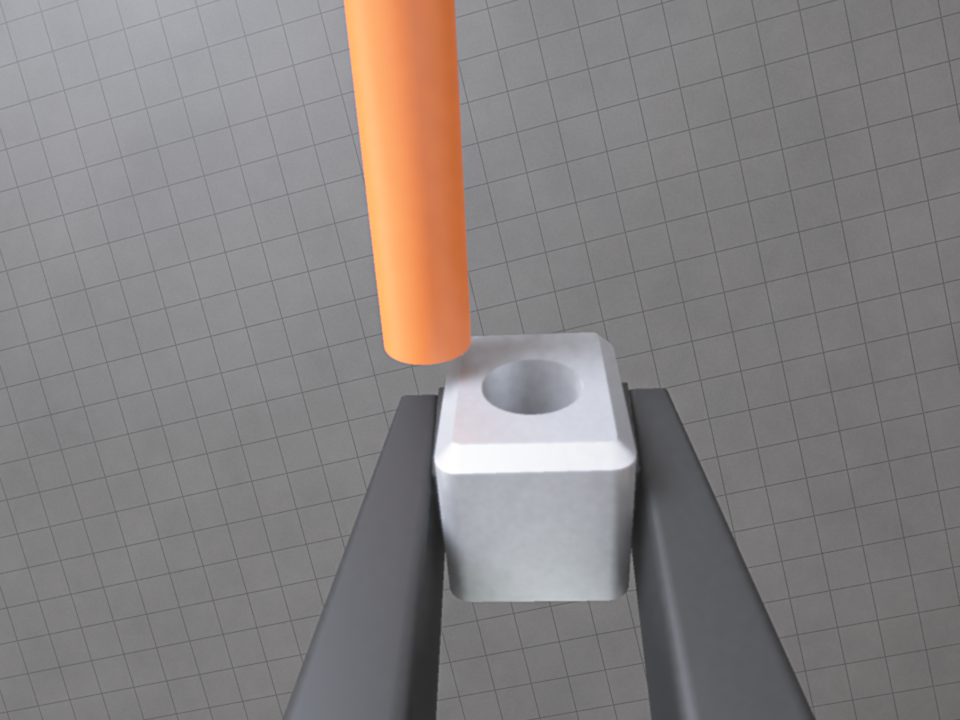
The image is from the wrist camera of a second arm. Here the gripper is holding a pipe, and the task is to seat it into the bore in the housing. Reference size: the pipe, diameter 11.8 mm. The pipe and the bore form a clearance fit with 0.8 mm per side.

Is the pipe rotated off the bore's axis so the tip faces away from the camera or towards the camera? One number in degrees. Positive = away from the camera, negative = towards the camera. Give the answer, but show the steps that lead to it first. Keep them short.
If it were straight, the pipe would be seen about 61° from end-on
It's seen about 61° from end-on
Its tail end leans 61 - 61 = 0°
=> 0
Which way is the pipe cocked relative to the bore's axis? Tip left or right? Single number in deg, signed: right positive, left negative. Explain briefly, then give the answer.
Tip at (428, 342)
30 mm back along its center line: (409, 115)
If it were straight, that would be at (402, 115)
The difference has a component of 6.5 px right
At about 8.69 px/mm, that's 6.5 / 8.69 = 0.7 mm
Its tail end leans asin(0.7 / 30) = 1° that way, so its tip points left
=> -1
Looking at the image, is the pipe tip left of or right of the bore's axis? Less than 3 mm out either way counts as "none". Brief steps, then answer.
Tip at (428, 342), bore at (532, 385)
Gap along the axis ≈ 3.9 mm
Pushed straight in, it lands at (430, 366)
Its miss has a component of 99.7 px left
Scale that way ≈ 7.46 px/mm
Offset = 99.7 / 7.46 = 13.4 mm
=> left
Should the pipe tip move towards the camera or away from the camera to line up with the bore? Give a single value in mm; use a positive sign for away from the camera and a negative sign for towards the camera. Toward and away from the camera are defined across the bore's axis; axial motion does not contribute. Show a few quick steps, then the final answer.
Tip at (428, 342), bore at (532, 385)
Gap along the axis ≈ 3.9 mm
Pushed straight in, it lands at (430, 366)
Its miss has a component of 26.6 px away from the camera
Scale that way ≈ 3.95 px/mm
Offset = 26.6 / 3.95 = 6.7 mm
=> -6.7
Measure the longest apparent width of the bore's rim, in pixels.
102 px
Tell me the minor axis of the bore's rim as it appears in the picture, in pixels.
55 px
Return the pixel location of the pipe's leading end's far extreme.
(428, 321)
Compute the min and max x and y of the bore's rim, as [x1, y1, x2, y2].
[481, 359, 583, 414]
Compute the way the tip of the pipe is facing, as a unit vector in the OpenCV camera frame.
[0.04, 0.86, 0.52]
